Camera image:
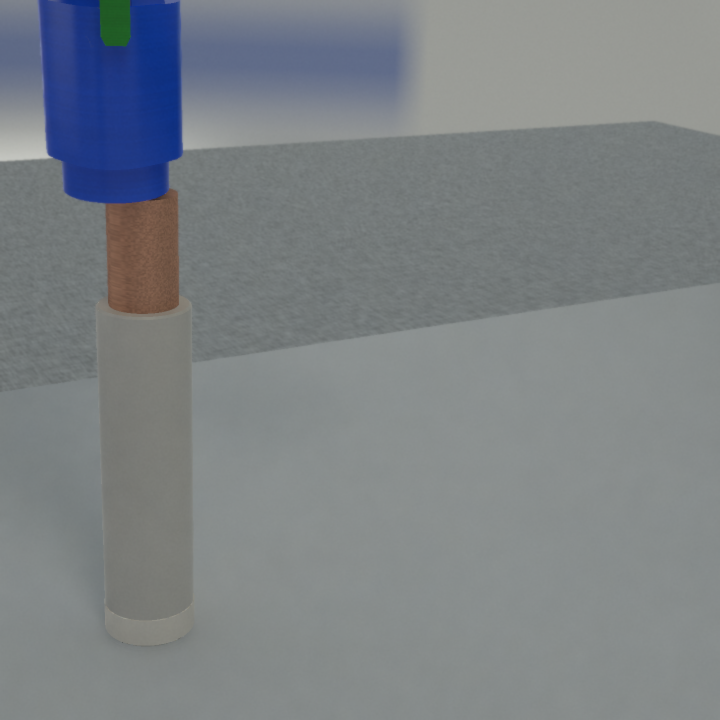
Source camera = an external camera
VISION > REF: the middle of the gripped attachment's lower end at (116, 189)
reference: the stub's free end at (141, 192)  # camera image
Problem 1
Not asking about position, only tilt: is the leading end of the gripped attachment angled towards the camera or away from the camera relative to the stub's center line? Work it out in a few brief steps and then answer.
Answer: Leading end at (116, 189)
30 mm back along its center line: (112, 70)
If it were straight, that would be at (113, 69)
The difference has a component of 1.0 px towards the camera
At about 0.51 px/mm, that's 1.0 / 0.51 = 2.0 mm
Its back end leans asin(2.0 / 30) = 4° that way, so its leading end points away from the camera
So: away
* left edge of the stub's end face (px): (105, 192)
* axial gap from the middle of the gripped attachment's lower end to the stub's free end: 1.0 mm
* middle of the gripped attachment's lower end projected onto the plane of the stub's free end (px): (116, 192)
